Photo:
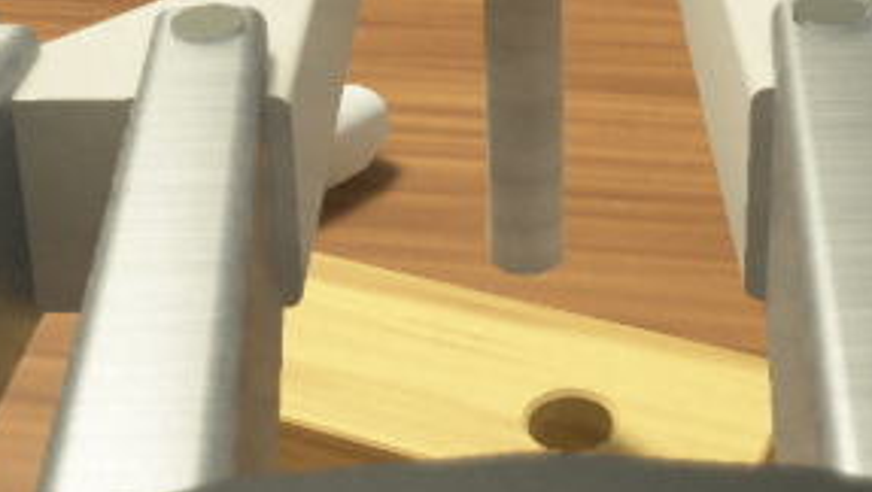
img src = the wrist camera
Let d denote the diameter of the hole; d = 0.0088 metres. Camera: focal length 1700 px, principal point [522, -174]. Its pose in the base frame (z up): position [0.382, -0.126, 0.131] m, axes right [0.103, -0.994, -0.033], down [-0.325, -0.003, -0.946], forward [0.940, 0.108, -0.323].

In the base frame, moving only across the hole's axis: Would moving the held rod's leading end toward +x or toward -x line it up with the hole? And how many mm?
4.0 mm -x
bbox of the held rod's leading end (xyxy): [501, 250, 551, 278]
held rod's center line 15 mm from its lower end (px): [524, 131]
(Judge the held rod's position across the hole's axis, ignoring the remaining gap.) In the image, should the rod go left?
No
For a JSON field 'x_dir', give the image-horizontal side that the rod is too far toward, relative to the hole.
left
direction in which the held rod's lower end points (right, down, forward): [0.01, 0.95, 0.32]
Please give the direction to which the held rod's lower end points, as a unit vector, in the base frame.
[0.00, 0.02, -1.00]
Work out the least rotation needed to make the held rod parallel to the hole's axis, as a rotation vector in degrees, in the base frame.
[-1, 0, 0]
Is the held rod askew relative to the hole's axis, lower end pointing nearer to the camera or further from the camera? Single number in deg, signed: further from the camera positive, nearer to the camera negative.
0.0
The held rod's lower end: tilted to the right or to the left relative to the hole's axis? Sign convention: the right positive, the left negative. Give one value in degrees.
-1.1
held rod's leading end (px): [526, 264]
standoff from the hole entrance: 15.3 mm
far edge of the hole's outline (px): [569, 391]
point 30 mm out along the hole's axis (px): [563, 155]
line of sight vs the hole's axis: 51.9°
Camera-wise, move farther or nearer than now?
Nearer
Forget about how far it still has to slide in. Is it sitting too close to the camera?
No
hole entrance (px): [570, 419]
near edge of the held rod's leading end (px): [526, 278]
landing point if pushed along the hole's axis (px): [531, 392]
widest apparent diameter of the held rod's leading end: 51 px
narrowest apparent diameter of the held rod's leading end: 29 px
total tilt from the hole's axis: 1.1°
